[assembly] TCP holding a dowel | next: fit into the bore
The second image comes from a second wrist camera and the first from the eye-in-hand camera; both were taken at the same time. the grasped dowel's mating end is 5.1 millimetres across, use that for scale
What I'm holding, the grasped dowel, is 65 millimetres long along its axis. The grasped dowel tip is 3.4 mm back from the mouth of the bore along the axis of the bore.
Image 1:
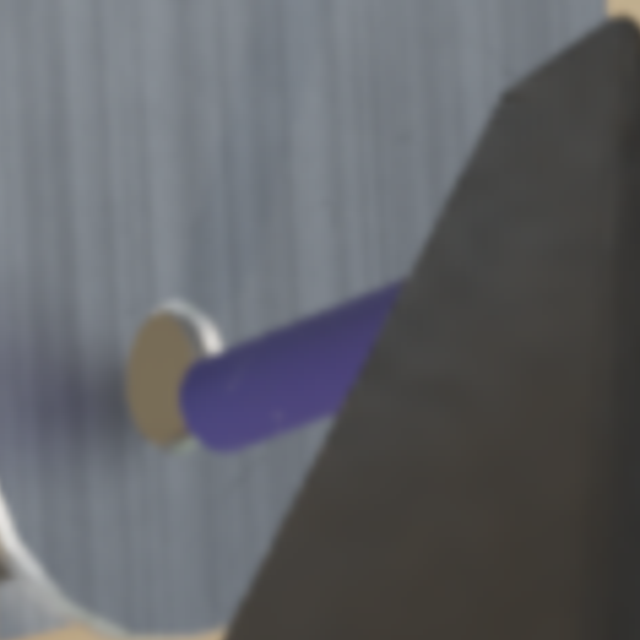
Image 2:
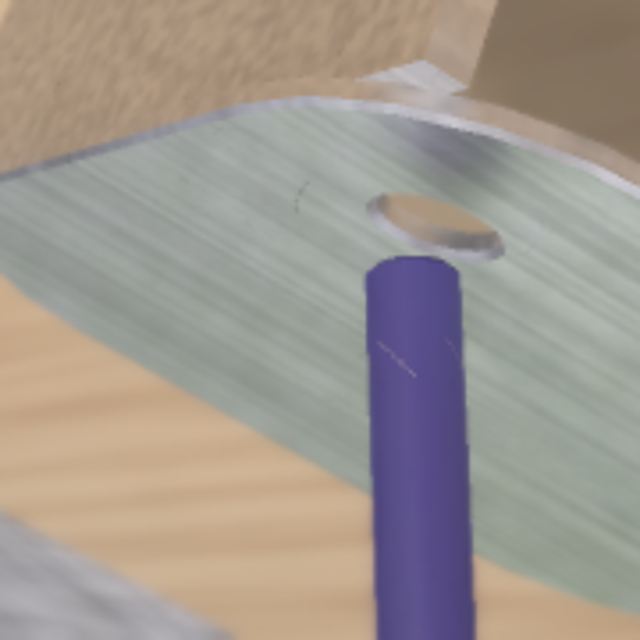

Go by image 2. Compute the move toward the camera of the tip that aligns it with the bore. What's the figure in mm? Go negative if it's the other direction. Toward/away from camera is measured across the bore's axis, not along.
-1.7
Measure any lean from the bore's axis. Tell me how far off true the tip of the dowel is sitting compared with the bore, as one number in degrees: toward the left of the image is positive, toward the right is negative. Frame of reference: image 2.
18.8°
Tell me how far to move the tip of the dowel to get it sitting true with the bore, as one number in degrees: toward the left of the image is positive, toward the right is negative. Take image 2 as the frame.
-18.8°
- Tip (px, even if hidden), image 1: (214, 406)
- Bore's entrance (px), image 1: (176, 378)
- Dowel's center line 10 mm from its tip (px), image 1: (338, 359)
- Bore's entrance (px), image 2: (435, 228)
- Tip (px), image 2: (412, 269)
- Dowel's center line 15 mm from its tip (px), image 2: (422, 546)
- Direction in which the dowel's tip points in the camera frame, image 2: [0.02, -0.87, 0.50]
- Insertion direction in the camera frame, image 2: [0.34, -0.83, 0.45]
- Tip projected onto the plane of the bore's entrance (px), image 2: (430, 214)
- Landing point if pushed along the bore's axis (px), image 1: (162, 406)
